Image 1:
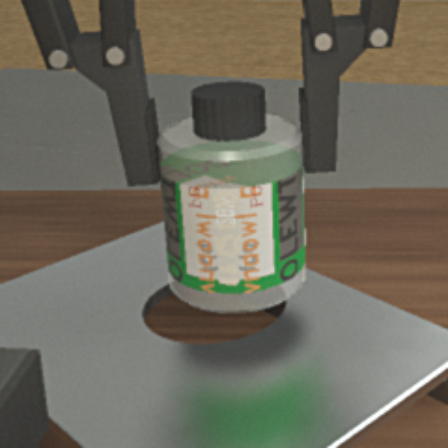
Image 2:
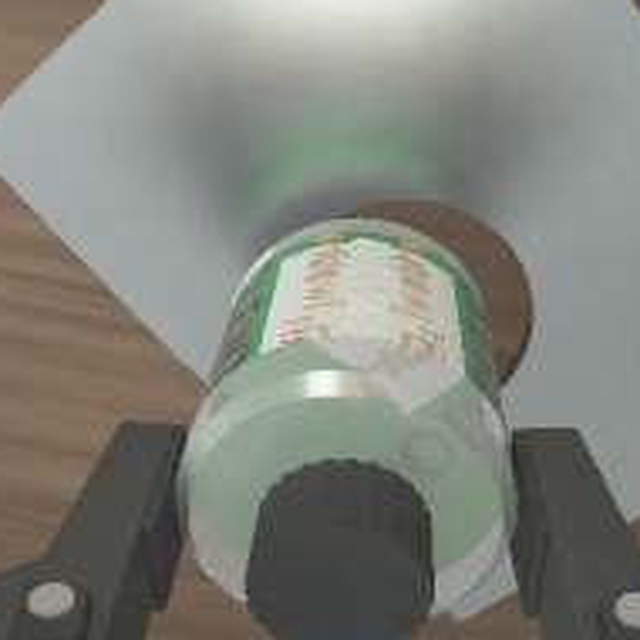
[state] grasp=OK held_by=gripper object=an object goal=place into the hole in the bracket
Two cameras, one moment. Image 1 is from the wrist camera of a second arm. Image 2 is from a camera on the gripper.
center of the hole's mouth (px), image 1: (214, 304)
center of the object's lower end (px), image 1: (238, 281)
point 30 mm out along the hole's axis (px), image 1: (205, 218)
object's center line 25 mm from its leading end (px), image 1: (234, 208)
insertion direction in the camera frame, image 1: [0.05, 0.93, 0.37]
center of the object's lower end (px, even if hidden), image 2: (358, 331)
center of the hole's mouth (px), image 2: (405, 322)
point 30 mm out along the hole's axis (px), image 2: (414, 417)
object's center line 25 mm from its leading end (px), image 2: (352, 415)
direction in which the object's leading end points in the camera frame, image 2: [0.09, -0.39, 0.92]
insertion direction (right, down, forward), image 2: [0.05, -0.38, 0.92]
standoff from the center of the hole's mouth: 9 mm
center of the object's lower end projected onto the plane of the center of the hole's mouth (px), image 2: (358, 307)
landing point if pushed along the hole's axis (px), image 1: (240, 306)

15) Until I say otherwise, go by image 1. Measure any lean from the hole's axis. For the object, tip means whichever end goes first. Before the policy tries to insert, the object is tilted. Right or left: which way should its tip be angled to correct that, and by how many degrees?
Right, 2 degrees

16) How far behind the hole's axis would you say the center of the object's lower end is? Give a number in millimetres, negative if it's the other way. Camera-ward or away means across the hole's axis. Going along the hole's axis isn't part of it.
-3

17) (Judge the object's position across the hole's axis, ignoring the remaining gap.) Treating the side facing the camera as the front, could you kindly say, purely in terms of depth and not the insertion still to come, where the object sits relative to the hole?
In front of it

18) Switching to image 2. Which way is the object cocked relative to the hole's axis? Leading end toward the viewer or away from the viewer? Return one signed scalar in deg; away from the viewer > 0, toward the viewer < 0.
0

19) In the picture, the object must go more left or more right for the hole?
More right

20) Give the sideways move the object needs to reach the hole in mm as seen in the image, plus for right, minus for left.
+8 mm
